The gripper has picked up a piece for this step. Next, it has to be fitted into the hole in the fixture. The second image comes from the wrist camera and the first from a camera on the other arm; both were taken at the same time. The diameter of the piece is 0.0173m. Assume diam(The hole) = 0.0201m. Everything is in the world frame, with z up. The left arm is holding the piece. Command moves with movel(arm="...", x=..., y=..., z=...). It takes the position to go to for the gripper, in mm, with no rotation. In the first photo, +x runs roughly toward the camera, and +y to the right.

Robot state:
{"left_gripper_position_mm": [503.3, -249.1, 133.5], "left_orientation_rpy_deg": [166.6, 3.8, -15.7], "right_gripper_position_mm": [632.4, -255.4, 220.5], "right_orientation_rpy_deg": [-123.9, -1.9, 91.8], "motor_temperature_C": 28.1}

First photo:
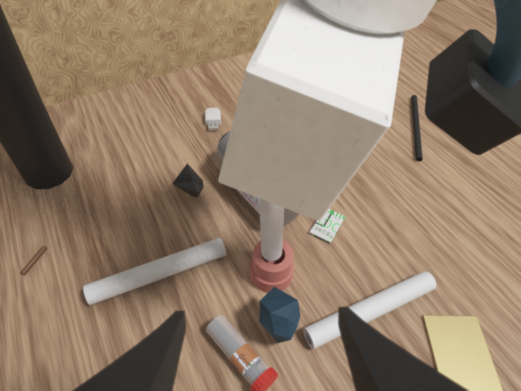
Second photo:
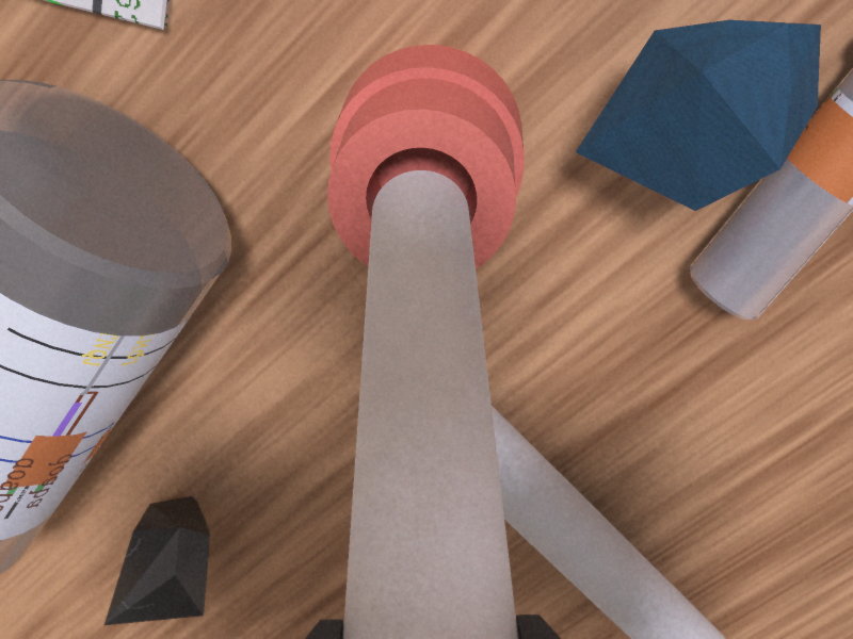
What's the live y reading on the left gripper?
-249.1 mm
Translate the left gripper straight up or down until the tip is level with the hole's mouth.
movel(arm="left", x=503.3, y=-249.1, z=130.3)
